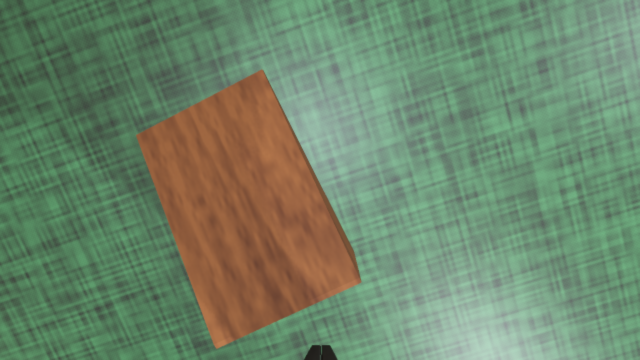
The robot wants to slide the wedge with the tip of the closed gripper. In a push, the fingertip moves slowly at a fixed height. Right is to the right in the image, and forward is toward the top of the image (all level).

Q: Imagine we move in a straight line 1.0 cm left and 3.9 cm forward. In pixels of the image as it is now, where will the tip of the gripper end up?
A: [295, 265]

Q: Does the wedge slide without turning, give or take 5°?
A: No
